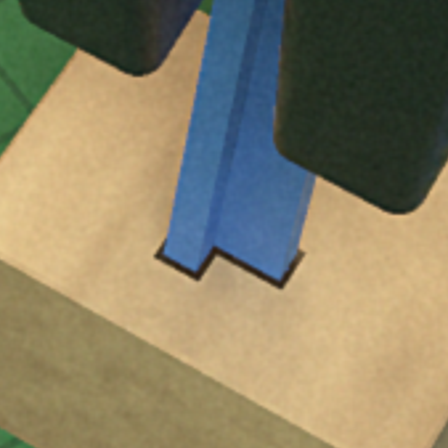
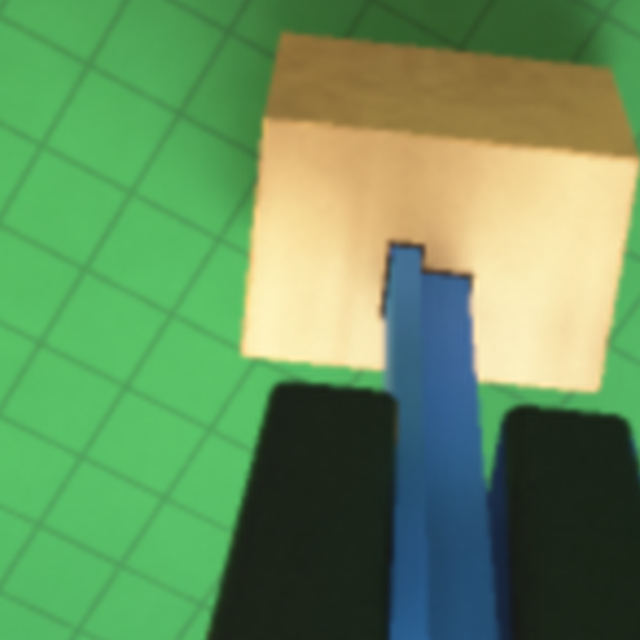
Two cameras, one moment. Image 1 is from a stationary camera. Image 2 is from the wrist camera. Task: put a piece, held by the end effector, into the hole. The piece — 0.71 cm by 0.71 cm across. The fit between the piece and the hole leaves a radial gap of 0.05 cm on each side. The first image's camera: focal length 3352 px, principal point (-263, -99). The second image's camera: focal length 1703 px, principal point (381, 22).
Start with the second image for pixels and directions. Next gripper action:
It's lined up and straight, so guide it straight in.
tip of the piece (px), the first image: (238, 240)
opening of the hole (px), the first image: (238, 241)
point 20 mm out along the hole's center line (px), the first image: (277, 74)
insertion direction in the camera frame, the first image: [0.01, 0.58, 0.82]
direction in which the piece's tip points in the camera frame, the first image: [0.01, 0.58, 0.82]
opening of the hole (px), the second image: (428, 285)
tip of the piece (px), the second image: (428, 285)
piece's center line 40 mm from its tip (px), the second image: (436, 566)
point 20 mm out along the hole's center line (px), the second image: (431, 405)
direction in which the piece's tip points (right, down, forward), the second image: [0.01, -0.33, 0.94]
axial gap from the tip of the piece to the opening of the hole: 0.1 mm
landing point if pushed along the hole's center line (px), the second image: (428, 285)
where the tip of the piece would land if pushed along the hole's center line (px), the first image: (238, 241)

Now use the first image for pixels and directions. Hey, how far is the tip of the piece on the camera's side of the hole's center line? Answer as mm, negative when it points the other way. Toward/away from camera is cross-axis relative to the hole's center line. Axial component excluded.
0.0

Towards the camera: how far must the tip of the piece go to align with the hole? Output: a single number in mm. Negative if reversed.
0.0
